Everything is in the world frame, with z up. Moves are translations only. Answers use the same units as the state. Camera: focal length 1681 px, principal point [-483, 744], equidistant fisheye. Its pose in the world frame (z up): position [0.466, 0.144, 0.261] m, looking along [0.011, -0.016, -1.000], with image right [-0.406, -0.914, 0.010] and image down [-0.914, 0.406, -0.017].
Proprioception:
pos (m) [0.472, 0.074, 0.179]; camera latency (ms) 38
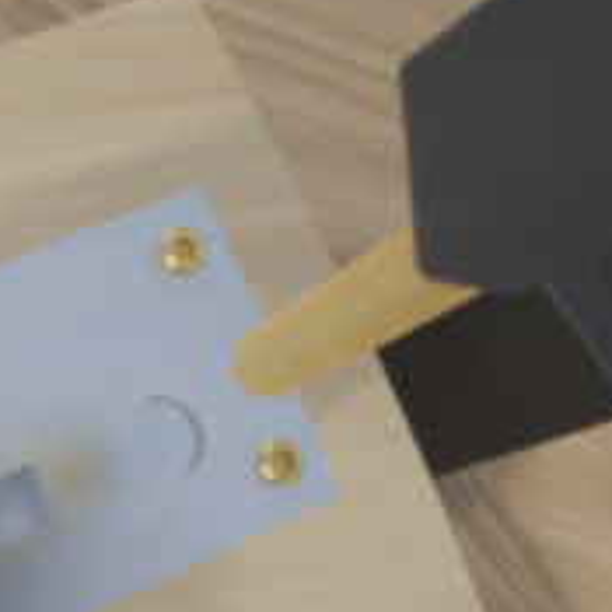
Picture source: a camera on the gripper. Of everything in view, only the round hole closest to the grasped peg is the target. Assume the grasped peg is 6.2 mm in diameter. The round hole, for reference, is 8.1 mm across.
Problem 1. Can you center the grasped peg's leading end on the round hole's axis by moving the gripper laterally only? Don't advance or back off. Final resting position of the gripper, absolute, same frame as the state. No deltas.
[0.470, 0.075, 0.179]
